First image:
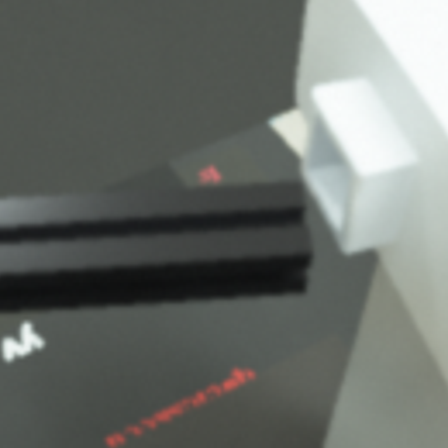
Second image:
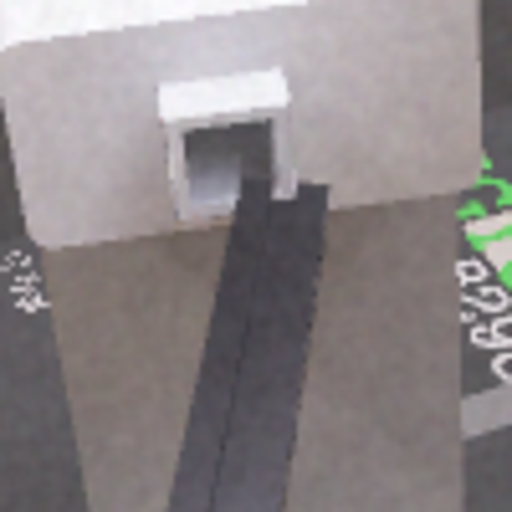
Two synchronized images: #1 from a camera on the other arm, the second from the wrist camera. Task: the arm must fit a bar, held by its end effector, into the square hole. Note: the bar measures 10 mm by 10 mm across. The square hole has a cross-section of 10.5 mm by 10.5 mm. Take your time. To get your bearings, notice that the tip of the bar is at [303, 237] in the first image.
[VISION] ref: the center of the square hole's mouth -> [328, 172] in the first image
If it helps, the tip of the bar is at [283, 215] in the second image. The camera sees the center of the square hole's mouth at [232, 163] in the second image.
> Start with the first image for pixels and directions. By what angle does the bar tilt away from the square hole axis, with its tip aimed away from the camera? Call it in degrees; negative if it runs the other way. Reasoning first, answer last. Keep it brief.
If it were straight, the bar would be seen about 71° from end-on
It's seen about 82° from end-on
Its tail end leans 82 - 71 = 11° away from the camera, so its tip points toward the camera
Answer: -11
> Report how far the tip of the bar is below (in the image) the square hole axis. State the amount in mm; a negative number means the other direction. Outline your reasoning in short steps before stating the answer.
Tip at [303, 237], square hole at [328, 172]
Gap along the axis ≈ 4.6 mm
Pushed straight in, it lands at [338, 229]
Its miss has a component of 57.8 px down in the image
Scale that way ≈ 8.24 px/mm
Offset = 57.8 / 8.24 = 7.0 mm
Answer: 7.0
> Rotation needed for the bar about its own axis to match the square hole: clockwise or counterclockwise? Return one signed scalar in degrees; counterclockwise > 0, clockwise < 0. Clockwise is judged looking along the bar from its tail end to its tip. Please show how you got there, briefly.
Across its tip, its midline runs from [298, 203] to [309, 274]
Matched to the square hole, that would run from [298, 206] to [310, 271]
So it's rolled about 7° clockwise
Answer: 7
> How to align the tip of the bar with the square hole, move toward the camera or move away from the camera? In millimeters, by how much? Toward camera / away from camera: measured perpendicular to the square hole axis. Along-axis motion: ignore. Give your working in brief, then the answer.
The first image: tip at [303, 237], square hole at [328, 172]
The second image: tip at [283, 215], square hole at [232, 163]
Let g be the gap along the axis, d the offset away from the first image's camera, and s the offset downward in the first image
s ≈ 7.0 mm
In the first image it looks 4.6 mm out along the axis: 0.93 g + 0.36 d - 0.01 s = 4.6
In the second image it looks 4.7 mm across the axis (right is positive): -0.66 d + 0.75 s = 4.7
Solving: g = 4.7 mm, d = 0.8 mm
Answer: Toward, 0.8 mm
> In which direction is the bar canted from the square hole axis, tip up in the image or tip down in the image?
Down
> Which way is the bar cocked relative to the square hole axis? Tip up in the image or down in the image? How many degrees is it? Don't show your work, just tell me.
Down, 9°
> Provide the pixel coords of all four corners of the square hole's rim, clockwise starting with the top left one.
[316, 112], [351, 173], [339, 231], [306, 171]
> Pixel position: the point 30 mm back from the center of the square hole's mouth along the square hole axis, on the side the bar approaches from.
[86, 227]
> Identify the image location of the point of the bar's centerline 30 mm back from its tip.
[54, 254]
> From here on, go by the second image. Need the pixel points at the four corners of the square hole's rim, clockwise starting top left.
[181, 130], [273, 118], [280, 194], [191, 207]
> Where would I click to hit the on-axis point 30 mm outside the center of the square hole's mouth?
[262, 320]
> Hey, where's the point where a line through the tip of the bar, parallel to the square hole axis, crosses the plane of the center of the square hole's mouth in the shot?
[278, 193]
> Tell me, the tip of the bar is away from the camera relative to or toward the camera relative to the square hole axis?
Away
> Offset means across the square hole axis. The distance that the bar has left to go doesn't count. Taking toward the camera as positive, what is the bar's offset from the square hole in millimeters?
-5.4 mm
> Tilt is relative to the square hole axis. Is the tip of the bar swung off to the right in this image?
Yes.
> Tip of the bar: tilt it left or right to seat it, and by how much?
Left by 14°
